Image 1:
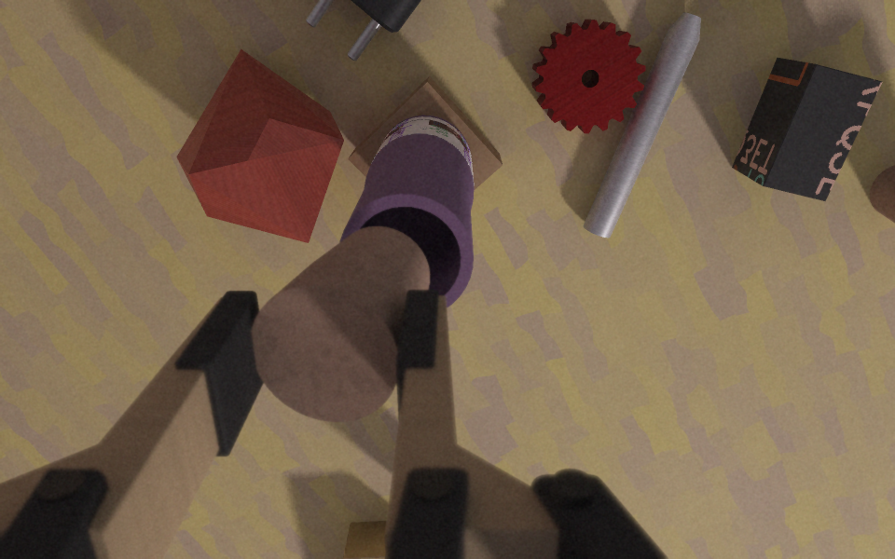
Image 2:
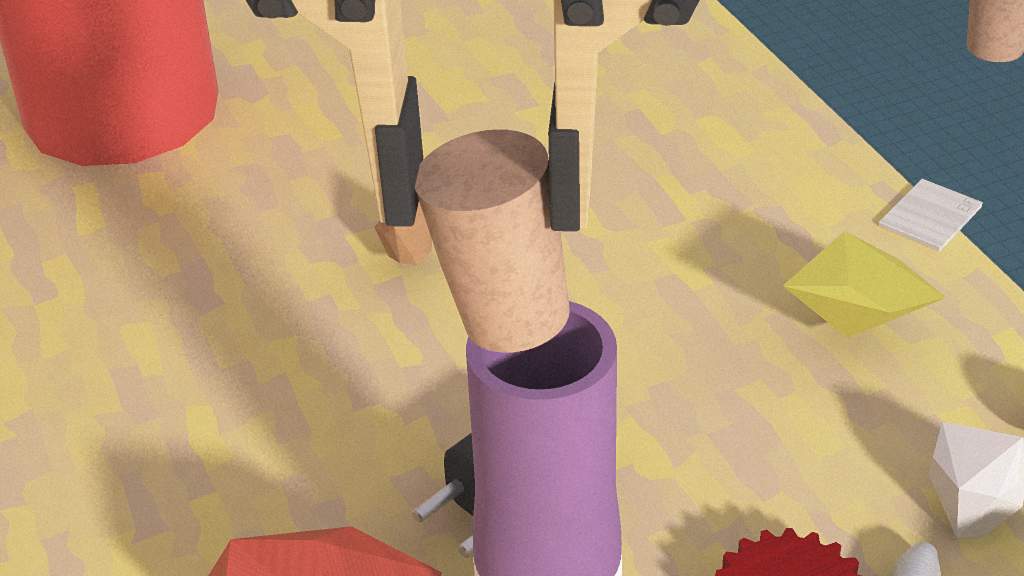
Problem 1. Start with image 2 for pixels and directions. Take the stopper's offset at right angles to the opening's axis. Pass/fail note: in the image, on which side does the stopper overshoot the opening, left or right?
Left

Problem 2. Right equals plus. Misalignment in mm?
-4.9 mm

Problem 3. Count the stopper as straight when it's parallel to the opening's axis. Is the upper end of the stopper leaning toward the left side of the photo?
Yes
